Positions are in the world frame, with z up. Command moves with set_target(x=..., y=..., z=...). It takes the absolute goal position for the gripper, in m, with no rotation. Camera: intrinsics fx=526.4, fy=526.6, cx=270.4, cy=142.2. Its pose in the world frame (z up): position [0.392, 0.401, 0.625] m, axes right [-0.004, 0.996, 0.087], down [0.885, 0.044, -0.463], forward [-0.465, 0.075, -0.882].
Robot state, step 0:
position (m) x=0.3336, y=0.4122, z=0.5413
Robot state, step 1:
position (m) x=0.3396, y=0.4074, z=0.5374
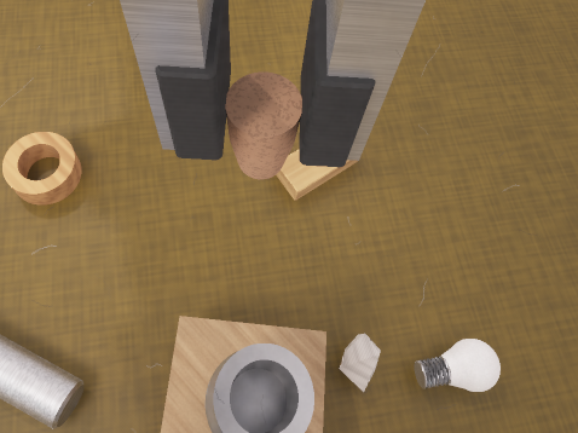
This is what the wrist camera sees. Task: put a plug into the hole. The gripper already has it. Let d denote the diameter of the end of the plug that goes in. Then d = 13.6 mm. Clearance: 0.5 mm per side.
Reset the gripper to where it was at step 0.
set_target(x=0.3336, y=0.4122, z=0.5413)
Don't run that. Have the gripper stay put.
set_target(x=0.3396, y=0.4074, z=0.5374)
